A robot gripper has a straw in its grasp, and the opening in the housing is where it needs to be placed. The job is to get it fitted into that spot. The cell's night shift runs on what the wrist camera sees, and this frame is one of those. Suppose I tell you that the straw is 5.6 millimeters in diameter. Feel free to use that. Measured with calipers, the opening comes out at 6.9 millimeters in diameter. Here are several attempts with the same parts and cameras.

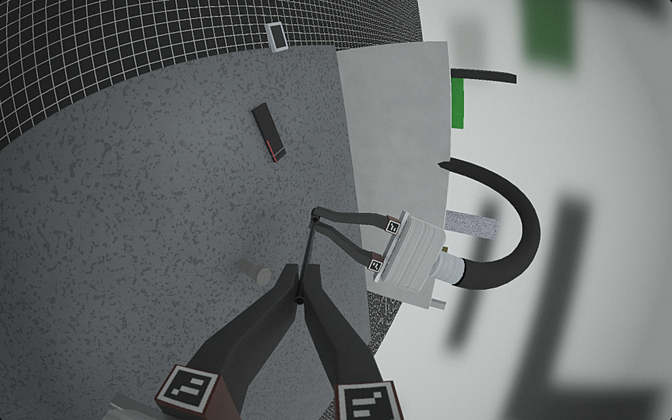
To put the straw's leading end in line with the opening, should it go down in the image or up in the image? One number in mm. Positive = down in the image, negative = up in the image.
1.9
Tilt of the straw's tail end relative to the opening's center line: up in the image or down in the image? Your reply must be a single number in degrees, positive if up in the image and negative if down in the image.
0
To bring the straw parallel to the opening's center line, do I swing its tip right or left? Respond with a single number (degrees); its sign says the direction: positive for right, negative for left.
0
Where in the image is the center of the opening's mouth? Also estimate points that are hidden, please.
[315, 219]
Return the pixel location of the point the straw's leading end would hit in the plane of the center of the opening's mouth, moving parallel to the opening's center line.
[315, 218]
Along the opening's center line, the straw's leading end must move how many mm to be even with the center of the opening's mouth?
Can't tell exactly when looking along the axis: roughly 20 to 53 mm. A look from the side would help.

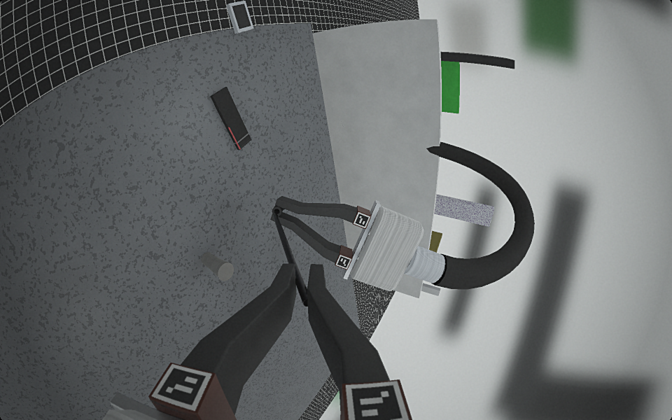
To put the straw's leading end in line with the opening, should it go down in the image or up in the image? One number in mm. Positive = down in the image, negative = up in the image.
-2.3
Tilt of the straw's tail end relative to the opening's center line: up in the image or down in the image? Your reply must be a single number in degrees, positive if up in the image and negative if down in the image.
-1
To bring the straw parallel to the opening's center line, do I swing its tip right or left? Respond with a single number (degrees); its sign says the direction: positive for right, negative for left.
17
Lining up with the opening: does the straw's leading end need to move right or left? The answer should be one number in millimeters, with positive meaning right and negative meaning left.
-0.7
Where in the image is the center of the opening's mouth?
[276, 211]
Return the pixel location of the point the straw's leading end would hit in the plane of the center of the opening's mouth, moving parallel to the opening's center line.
[277, 213]
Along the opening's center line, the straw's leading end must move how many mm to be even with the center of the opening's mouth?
Can't tell exactly from this far: roughly 2 to 33 mm. A closer look would settle it.

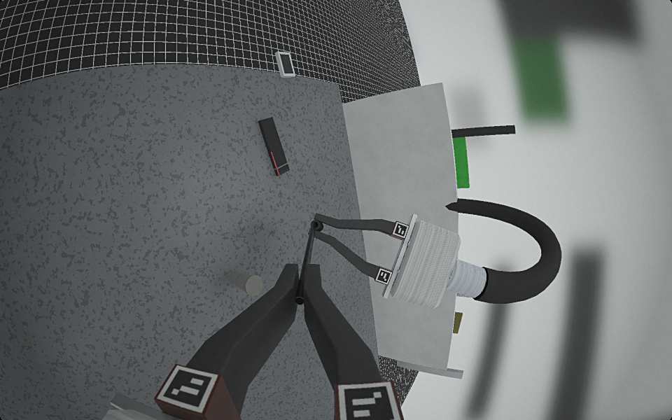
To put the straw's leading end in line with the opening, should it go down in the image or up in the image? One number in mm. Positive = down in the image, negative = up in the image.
0.1
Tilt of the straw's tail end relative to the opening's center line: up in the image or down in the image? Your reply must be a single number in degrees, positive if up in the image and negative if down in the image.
-18
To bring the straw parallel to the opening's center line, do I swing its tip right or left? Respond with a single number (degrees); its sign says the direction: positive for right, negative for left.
2
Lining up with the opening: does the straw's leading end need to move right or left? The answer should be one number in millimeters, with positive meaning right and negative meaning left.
1.3
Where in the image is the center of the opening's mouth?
[315, 224]
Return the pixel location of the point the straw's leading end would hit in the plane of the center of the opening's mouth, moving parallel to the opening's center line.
[314, 224]
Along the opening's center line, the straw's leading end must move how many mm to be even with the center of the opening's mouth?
Can't tell exactly when looking along the axis: roughly 0 to 26 mm. A look from the side would help.
